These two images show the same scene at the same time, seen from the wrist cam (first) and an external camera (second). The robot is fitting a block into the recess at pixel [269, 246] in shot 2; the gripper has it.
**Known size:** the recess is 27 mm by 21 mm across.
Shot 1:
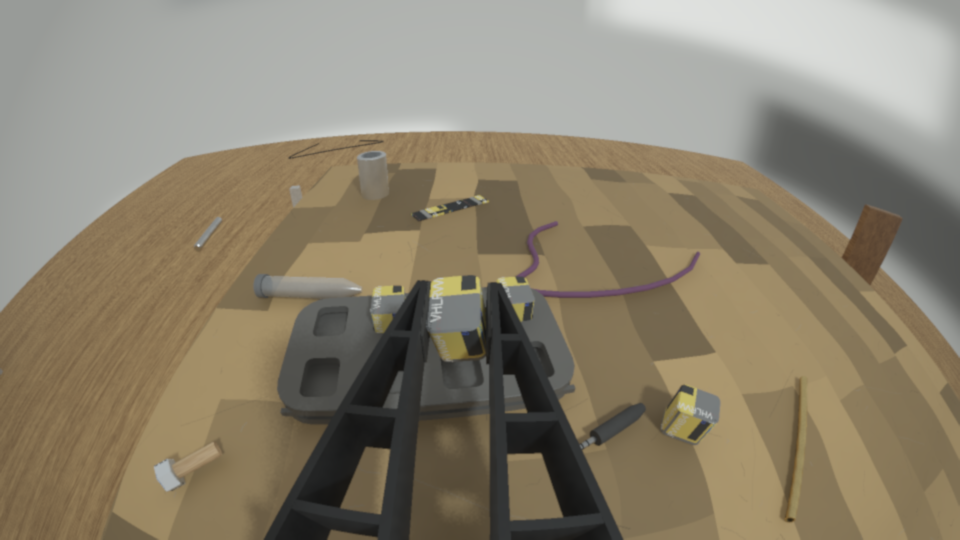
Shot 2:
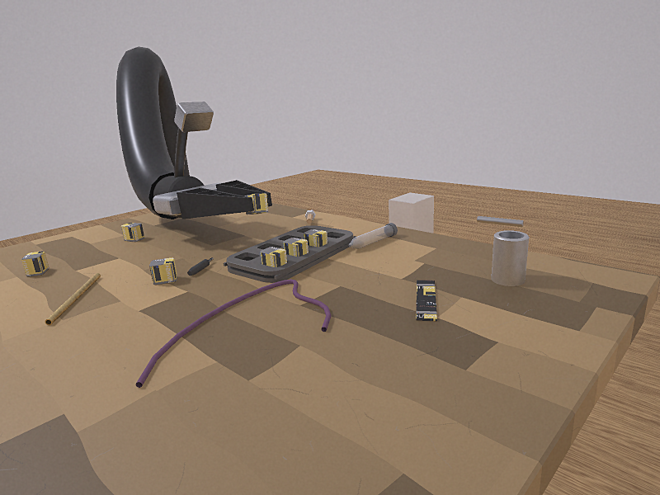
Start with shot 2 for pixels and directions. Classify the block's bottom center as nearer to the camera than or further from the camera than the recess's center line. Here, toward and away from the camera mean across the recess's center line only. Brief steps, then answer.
Shot 2: bottom at [257, 213], recess at [269, 246]
Shot 1: bottom at [464, 334], recess at [461, 367]
Let g be the gap along the axis, d the offset away from shot 2's camera, and s the offset to the right in shot 2
s ≈ -10.4 mm
In shot 2 it looks 42.8 mm out along the axis: 0.95 g + 0.31 d = 42.8
In shot 1 it looks 13.7 mm out along the axis: 0.63 g - 0.62 d + 0.47 s = 13.7
Solving: g = 41.2 mm, d = 11.9 mm
Answer: Further
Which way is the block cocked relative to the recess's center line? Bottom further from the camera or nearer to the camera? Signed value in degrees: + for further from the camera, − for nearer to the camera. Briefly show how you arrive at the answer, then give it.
If it were straight, the block would be seen about 76° from end-on
It's seen about 92° from end-on
Its top leans 92 - 76 = 16° further from the camera, so its bottom points nearer to the camera
Answer: -16
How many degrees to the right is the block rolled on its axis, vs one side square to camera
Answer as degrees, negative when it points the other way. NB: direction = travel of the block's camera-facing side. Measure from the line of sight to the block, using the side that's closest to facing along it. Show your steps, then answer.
Across its bottom, its midline runs from [251, 214] to [263, 213]
Square to the camera, that would run from [249, 214] to [264, 213]
So it's rolled about 34° to the right
Answer: 34
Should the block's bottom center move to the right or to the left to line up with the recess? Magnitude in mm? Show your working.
Bottom at [257, 213], recess at [269, 246]
Gap along the axis ≈ 41.2 mm
Pushed straight in, it lands at [260, 244]
Its miss has a component of 8.3 px to the left
Scale that way ≈ 0.8 px/mm
Offset = 8.3 / 0.8 = 10.4 mm
Answer: Right, 10.4 mm
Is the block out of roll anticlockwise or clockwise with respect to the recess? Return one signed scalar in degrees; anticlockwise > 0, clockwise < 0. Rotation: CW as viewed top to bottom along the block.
-9
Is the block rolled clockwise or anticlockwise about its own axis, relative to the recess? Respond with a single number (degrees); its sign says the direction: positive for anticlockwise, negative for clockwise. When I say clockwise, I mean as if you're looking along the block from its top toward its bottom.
-9
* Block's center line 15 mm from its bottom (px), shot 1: [457, 314]
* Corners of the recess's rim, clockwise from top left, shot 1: [439, 350], [477, 347], [485, 385], [444, 390]
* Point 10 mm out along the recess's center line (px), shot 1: [461, 355]
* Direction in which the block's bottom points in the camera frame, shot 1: [0.14, 0.66, 0.74]
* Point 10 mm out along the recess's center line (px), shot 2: [268, 239]
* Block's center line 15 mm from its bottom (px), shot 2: [256, 201]
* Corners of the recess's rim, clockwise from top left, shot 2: [255, 247], [267, 243], [283, 246], [271, 251]
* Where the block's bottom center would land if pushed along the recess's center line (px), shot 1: [464, 391]
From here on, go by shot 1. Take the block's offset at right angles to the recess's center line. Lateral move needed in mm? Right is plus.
-1.2 mm
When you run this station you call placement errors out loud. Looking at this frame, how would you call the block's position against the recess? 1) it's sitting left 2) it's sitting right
2
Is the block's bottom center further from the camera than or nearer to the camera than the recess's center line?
Nearer
